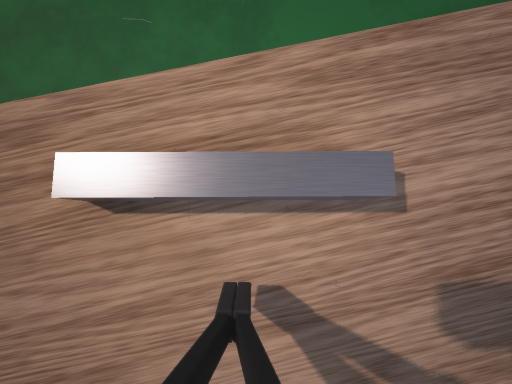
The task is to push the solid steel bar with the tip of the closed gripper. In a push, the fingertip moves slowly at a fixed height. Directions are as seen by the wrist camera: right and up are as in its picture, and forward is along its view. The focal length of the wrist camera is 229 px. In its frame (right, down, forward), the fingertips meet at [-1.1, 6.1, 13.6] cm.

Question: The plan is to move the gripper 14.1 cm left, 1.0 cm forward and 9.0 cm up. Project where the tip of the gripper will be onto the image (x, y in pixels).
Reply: [16, 146]

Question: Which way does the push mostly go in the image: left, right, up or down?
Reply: left

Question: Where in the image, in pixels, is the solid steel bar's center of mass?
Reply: [227, 178]

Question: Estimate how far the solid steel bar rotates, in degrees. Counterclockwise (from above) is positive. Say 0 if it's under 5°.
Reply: -11
